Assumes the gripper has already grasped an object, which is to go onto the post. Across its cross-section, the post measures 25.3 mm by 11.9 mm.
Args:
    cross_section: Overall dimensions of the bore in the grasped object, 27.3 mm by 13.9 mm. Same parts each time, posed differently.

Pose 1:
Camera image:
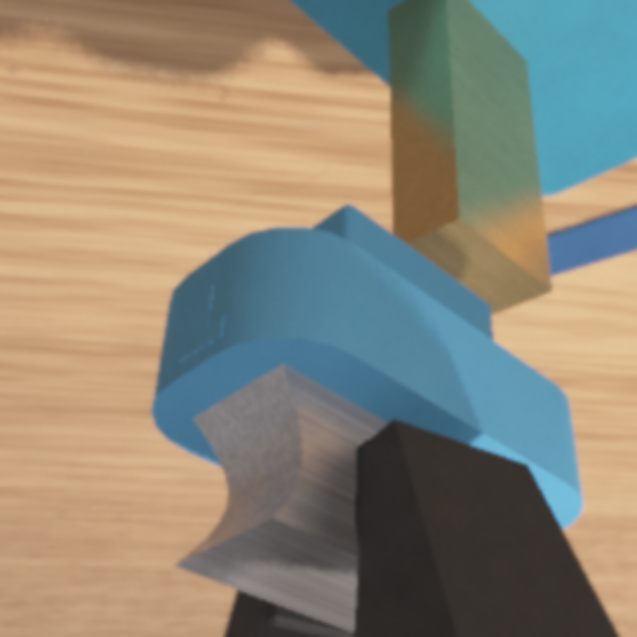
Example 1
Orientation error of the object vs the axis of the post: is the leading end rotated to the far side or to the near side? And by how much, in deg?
8° to the far side
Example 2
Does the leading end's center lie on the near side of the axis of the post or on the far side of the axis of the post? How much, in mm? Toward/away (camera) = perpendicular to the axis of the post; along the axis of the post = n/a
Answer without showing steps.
11 mm to the near side
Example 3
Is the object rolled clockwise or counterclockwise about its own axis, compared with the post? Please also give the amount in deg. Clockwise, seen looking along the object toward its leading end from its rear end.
5° counterclockwise
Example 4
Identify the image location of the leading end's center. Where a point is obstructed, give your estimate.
[383, 283]
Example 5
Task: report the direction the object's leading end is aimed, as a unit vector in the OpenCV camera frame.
[0.00, -0.81, 0.59]

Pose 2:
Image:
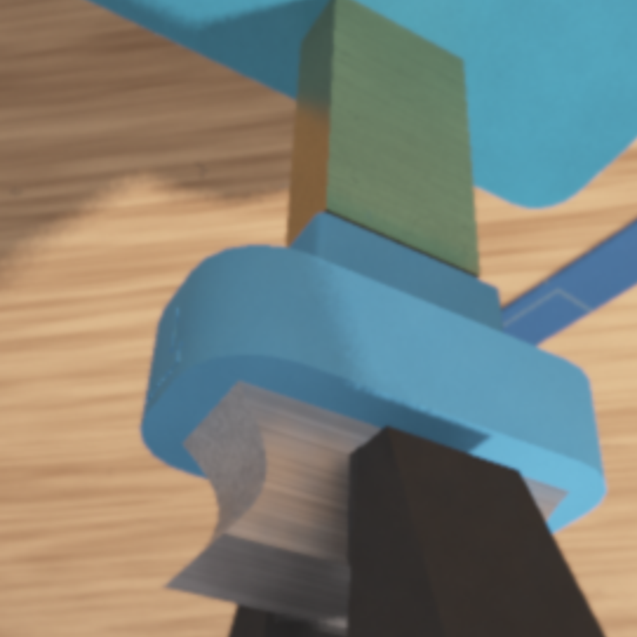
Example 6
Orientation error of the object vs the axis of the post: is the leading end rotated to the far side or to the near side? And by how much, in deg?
0°
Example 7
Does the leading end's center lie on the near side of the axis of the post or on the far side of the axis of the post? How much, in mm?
0 mm
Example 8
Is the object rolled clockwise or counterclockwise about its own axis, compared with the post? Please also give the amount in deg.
0°
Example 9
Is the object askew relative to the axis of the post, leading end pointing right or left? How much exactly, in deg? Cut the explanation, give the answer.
0°
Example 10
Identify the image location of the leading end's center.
[383, 282]
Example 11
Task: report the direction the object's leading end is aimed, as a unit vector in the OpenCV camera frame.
[0.00, -0.81, 0.59]

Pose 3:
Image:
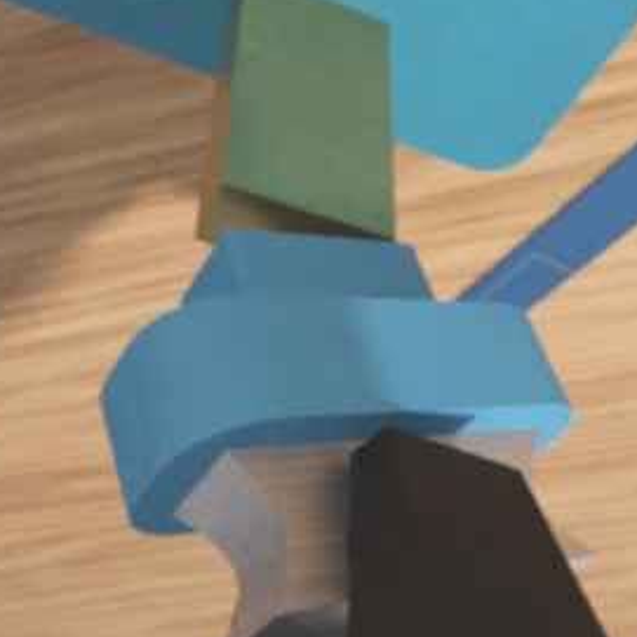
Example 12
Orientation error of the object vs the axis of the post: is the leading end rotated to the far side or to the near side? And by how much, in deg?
7° to the near side
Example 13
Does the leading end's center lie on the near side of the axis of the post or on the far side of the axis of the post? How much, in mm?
1 mm to the near side
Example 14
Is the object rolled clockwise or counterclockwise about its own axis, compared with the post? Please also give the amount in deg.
5° clockwise
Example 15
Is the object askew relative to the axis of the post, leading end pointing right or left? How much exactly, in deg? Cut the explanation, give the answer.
19° left
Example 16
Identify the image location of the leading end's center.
[298, 272]
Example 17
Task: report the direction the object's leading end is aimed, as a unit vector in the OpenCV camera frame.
[-0.33, -0.84, 0.43]

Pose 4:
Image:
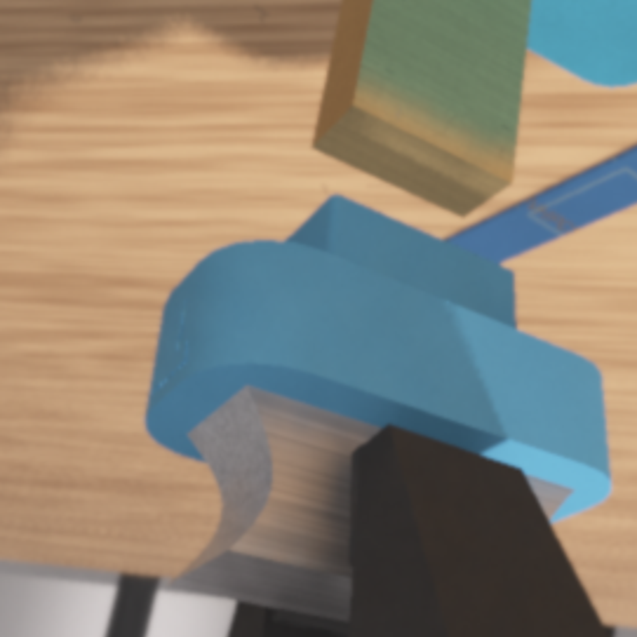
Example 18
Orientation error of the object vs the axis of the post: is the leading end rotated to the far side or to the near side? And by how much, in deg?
6° to the far side
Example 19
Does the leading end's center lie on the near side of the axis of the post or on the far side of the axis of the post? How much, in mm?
4 mm to the far side
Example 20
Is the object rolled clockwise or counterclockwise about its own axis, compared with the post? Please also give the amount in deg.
3° clockwise
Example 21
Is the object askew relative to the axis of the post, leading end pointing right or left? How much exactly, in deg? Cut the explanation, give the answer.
6° left
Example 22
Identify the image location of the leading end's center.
[396, 261]
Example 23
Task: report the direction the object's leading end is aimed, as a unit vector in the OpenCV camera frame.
[0.03, -0.87, 0.50]

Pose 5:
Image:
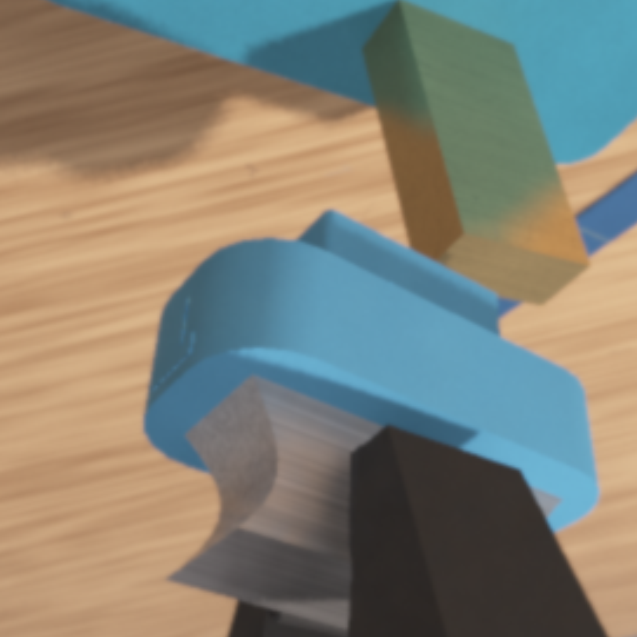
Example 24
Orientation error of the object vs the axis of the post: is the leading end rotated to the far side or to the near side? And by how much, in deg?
9° to the far side
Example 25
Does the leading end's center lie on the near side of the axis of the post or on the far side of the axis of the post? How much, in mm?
14 mm to the near side
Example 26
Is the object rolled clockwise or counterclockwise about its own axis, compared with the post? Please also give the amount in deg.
5° clockwise
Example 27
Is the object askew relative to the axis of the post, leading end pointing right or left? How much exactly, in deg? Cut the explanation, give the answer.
9° right
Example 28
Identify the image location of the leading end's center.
[383, 282]
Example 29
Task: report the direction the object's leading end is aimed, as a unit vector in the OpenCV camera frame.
[0.00, -0.81, 0.59]

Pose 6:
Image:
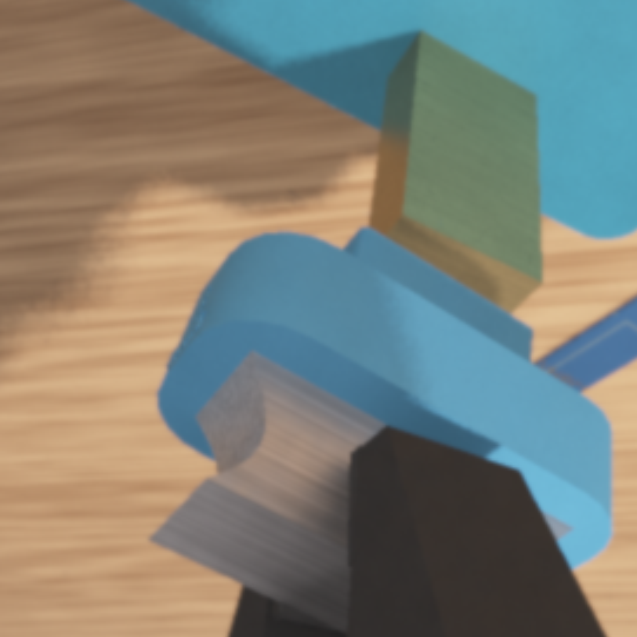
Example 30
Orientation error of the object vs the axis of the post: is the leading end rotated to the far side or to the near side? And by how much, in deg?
4° to the far side
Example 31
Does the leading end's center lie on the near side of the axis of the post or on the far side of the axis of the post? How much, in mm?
5 mm to the near side
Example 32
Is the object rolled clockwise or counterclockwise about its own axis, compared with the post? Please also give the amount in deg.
3° clockwise
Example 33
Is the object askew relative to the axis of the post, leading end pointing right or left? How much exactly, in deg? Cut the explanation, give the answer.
5° right
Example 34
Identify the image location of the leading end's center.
[420, 309]
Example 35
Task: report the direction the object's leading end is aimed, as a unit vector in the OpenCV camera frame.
[0.16, -0.71, 0.69]

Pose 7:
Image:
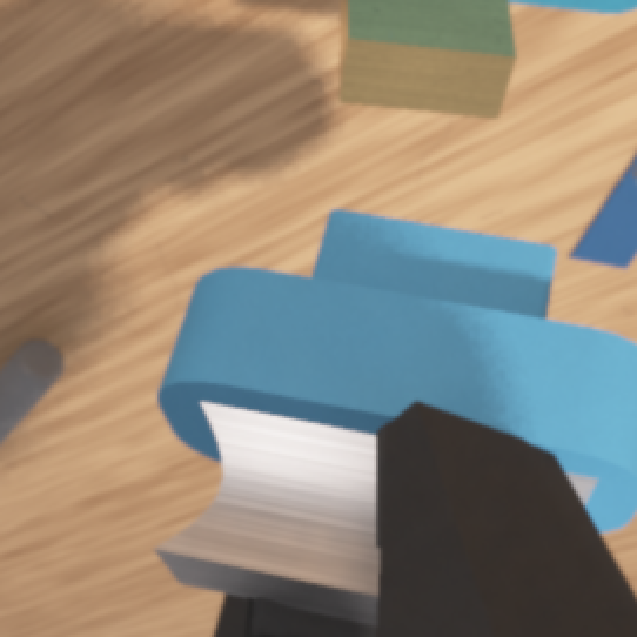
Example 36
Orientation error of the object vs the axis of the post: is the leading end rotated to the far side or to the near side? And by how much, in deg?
8° to the near side
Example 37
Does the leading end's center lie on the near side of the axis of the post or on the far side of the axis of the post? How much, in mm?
2 mm to the far side
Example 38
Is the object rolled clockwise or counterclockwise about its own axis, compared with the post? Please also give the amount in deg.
8° counterclockwise
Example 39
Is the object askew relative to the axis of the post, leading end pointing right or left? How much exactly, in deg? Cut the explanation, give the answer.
13° right
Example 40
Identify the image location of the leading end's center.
[440, 259]
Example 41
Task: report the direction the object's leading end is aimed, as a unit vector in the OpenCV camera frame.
[0.21, -0.87, 0.44]

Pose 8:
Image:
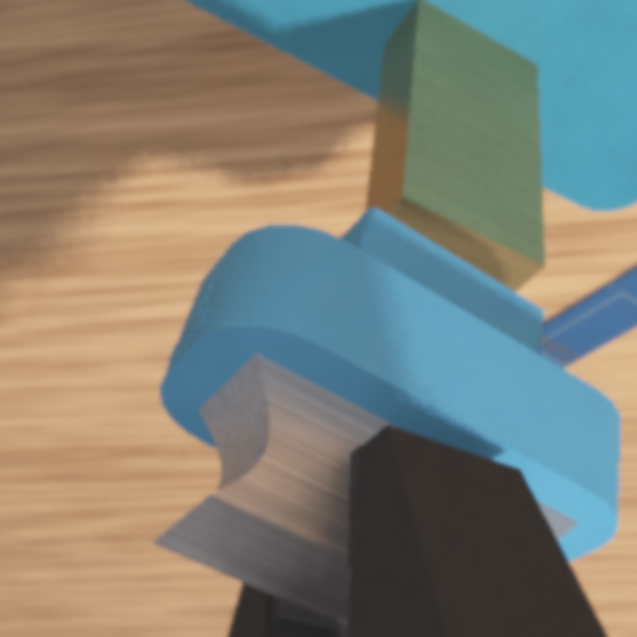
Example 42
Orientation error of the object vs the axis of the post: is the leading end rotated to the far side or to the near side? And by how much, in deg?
1° to the far side
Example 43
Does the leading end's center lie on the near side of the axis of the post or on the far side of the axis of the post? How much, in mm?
5 mm to the near side
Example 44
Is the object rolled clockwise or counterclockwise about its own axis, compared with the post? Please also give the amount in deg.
2° clockwise
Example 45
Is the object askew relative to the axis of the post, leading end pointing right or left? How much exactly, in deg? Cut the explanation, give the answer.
6° right
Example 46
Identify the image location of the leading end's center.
[429, 288]
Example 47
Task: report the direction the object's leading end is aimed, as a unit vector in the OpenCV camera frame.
[0.18, -0.77, 0.61]
